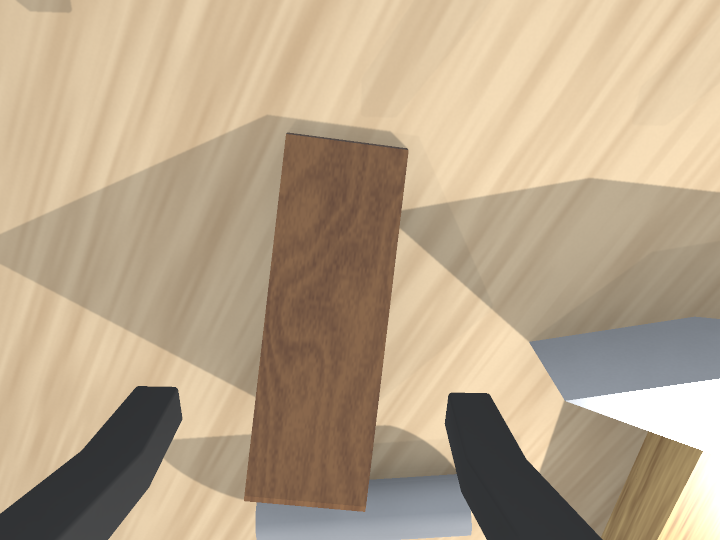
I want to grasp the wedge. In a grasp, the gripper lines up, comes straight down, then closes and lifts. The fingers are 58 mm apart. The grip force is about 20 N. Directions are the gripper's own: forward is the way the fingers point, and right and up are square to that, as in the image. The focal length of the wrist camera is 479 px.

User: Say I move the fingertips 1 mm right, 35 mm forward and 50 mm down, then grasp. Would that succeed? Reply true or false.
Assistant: false

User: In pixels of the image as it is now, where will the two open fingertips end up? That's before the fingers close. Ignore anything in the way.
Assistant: (238, 456) and (415, 459)

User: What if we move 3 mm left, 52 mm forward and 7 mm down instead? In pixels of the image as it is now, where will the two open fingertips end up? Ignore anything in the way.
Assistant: (228, 316) and (407, 320)

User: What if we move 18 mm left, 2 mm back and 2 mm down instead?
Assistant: (93, 416) and (364, 421)
